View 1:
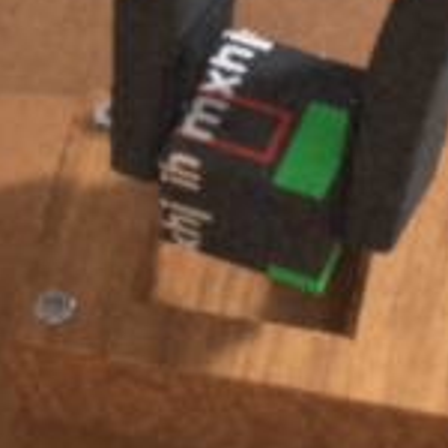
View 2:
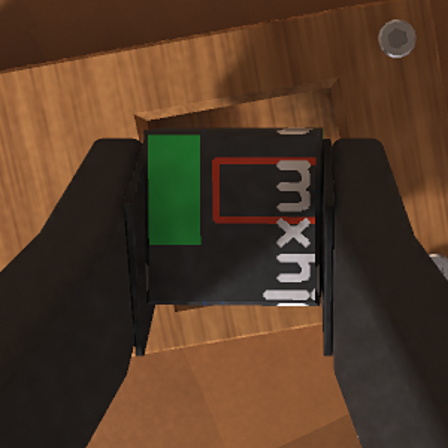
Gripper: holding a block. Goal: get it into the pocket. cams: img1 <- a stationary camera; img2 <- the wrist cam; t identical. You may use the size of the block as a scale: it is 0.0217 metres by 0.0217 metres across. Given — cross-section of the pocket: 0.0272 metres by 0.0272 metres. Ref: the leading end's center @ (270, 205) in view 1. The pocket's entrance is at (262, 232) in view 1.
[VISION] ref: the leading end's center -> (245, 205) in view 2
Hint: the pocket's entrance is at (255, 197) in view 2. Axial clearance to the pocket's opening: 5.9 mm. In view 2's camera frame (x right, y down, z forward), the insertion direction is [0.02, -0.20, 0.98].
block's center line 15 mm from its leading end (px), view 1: (272, 136)
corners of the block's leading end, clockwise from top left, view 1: (227, 123), (371, 169), (316, 291), (168, 241)
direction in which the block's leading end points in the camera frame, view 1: [0.05, 0.58, 0.82]
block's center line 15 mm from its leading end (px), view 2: (235, 215)
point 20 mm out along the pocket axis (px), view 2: (246, 222)
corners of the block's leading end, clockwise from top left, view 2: (172, 131), (318, 132), (318, 277), (173, 276)
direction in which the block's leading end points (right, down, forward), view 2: [0.03, -0.11, 0.99]
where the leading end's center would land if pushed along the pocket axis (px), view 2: (248, 198)
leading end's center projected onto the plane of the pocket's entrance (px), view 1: (269, 234)

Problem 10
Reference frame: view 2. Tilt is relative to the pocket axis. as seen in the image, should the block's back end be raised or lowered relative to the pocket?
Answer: it should be lowered.

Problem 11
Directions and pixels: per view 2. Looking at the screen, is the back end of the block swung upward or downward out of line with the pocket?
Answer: upward

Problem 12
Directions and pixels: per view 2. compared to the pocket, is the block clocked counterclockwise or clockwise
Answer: clockwise

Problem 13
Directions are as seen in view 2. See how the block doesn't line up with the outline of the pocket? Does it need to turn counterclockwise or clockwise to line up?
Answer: counterclockwise

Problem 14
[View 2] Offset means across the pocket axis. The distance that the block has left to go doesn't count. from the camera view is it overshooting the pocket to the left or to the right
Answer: to the left

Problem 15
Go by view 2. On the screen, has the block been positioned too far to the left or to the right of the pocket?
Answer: It has been positioned too far to the left.

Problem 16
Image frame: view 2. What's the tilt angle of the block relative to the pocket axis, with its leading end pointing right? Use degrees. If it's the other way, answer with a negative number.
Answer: 1

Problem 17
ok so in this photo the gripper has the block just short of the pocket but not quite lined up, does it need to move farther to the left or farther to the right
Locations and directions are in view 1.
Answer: farther to the left
